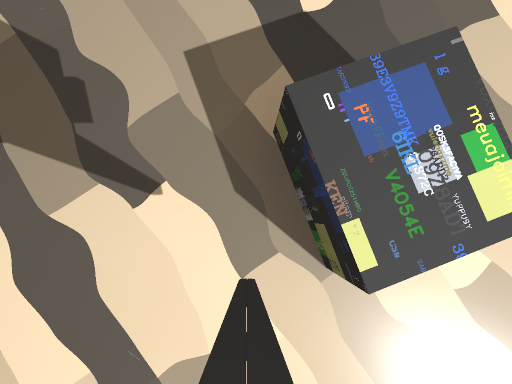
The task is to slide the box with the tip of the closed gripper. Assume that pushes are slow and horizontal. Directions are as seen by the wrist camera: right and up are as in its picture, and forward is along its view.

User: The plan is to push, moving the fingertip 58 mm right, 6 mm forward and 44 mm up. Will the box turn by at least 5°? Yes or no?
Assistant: No

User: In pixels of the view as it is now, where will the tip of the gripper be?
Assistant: (373, 182)

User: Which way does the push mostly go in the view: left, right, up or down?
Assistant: right

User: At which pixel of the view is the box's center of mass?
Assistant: (380, 167)

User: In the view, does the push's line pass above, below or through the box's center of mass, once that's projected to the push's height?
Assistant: Through it

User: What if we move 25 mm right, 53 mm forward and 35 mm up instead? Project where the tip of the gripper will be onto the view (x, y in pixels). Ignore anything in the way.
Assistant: (289, 199)

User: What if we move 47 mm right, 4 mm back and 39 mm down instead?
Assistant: (358, 379)

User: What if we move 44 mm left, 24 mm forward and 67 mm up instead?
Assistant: (165, 140)
